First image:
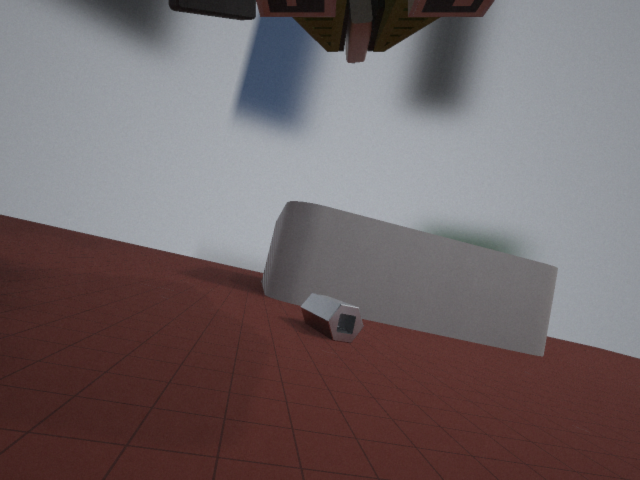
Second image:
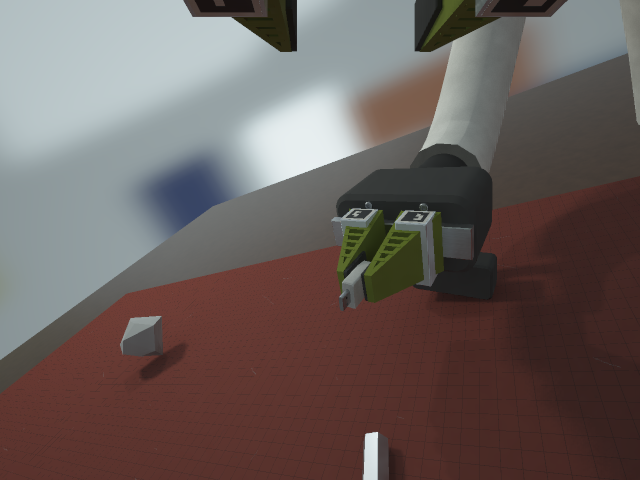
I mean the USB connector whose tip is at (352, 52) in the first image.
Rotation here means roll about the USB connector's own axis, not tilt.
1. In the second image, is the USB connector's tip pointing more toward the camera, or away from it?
Toward
